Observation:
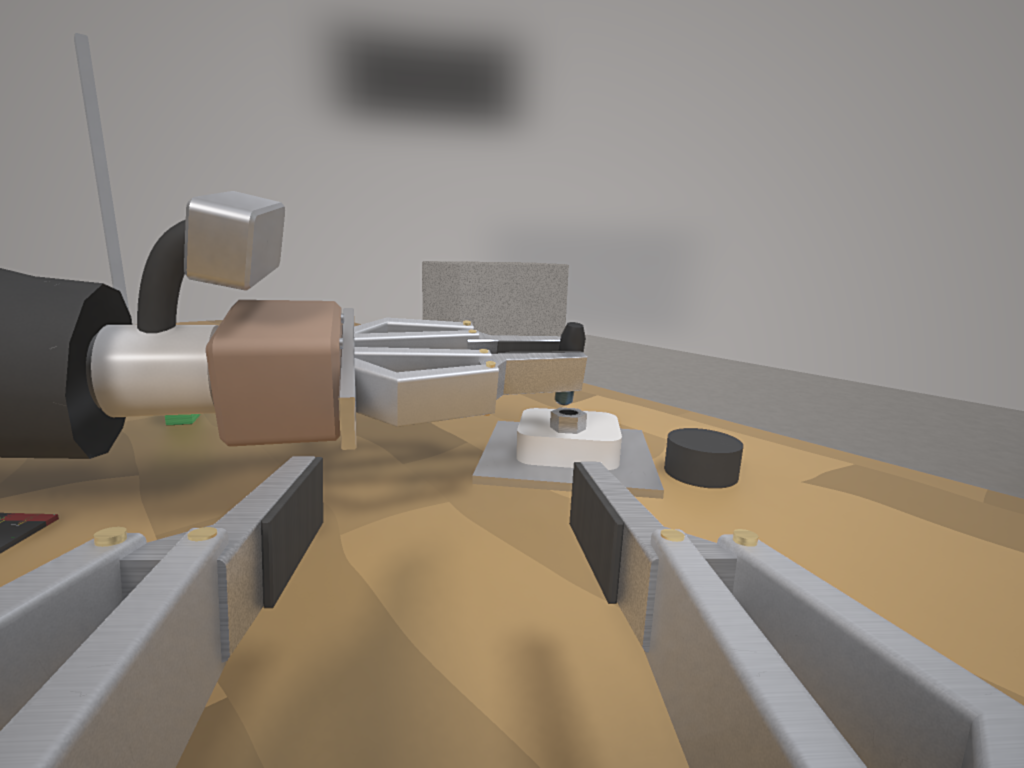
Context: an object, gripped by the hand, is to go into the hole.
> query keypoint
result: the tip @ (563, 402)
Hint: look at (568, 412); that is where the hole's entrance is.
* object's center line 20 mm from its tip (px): (568, 370)
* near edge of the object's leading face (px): (562, 405)
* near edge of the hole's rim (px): (568, 415)
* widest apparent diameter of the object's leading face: 13 px
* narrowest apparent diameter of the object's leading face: 6 px
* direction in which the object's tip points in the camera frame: [-0.10, 0.90, 0.42]
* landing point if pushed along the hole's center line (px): (562, 412)
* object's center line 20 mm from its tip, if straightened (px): (565, 368)
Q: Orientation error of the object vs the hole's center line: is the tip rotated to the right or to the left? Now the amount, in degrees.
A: 5 degrees left
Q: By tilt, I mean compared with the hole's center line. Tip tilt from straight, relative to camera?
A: 10° away from the camera.
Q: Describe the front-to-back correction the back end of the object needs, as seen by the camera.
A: Leaning away from the camera
